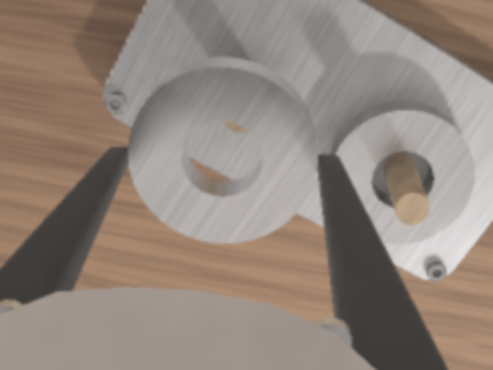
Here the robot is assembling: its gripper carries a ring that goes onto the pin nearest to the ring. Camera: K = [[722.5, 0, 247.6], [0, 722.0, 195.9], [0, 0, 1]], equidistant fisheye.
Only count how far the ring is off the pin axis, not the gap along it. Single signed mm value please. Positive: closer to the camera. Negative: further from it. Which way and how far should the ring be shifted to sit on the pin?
3.4

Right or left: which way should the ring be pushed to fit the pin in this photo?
It should be pushed to the right.
